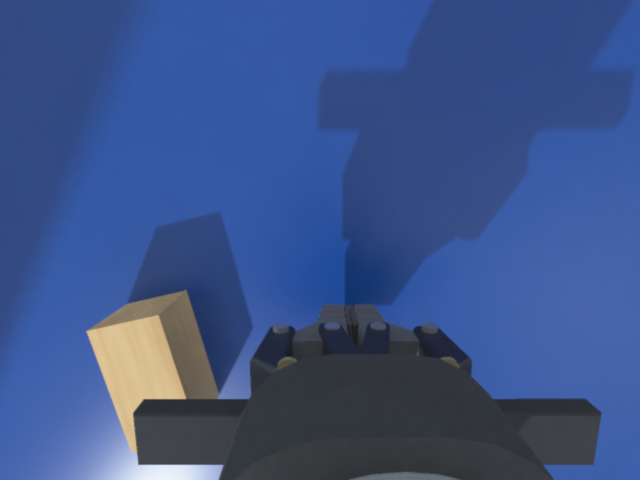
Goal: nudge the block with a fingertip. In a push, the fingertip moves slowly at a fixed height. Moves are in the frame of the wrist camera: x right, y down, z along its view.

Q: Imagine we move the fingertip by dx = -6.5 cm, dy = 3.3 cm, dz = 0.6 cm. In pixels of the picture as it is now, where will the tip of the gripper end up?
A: [177, 414]

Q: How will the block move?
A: It slides, and turns clockwise by about 45° (seen from above).

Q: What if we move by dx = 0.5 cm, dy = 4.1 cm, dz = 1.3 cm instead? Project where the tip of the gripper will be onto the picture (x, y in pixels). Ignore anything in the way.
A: [357, 426]

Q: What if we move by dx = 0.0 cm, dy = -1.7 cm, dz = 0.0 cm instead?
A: [348, 288]
